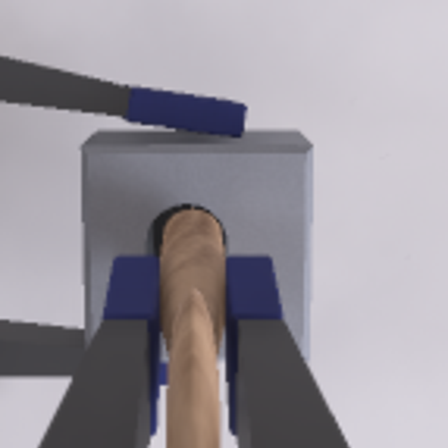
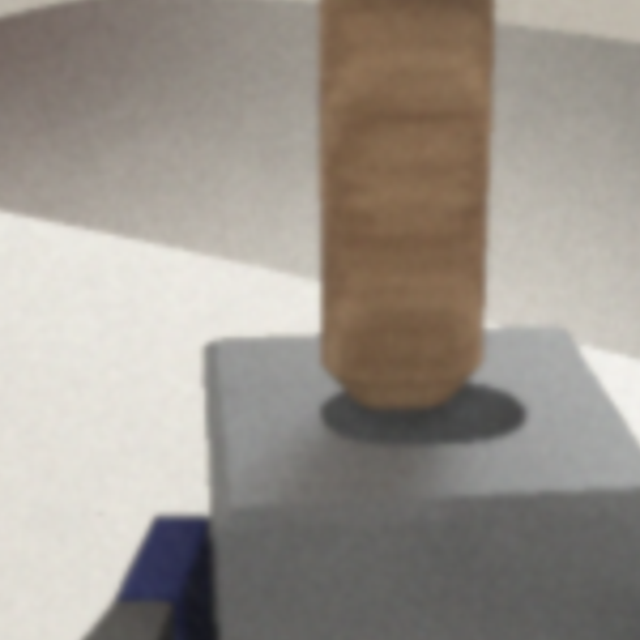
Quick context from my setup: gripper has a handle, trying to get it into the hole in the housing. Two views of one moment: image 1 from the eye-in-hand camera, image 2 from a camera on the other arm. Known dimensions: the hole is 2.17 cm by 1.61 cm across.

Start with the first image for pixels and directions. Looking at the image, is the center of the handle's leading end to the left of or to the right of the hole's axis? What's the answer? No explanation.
right
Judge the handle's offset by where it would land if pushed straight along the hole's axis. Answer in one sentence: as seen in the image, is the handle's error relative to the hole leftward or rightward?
Its error is rightward.
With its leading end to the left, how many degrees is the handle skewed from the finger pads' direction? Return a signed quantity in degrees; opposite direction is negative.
0
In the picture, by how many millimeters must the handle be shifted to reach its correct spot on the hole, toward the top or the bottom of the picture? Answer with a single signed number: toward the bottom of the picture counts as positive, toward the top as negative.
+2.2 mm
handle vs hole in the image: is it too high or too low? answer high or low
high
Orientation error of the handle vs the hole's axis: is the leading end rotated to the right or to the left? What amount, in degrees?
0 deg
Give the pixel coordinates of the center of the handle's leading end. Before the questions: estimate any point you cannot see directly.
[192, 248]
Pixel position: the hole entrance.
[186, 258]
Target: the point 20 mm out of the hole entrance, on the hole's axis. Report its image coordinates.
[185, 279]
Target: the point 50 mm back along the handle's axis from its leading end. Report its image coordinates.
[192, 307]
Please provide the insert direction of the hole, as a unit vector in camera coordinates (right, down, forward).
[0.00, -0.28, 0.96]
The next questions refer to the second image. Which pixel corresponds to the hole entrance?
[423, 411]
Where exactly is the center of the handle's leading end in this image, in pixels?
[401, 394]
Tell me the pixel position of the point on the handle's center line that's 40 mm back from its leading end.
[407, 12]
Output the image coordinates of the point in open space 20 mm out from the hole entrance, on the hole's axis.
[428, 228]
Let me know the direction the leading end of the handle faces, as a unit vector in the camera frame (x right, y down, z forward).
[-0.02, 0.85, 0.52]
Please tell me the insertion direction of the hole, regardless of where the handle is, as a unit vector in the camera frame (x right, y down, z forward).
[-0.02, 0.85, 0.52]
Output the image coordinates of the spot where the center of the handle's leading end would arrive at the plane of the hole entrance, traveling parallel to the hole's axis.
[401, 408]
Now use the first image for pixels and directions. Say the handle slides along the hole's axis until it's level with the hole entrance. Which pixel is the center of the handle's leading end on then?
[192, 247]
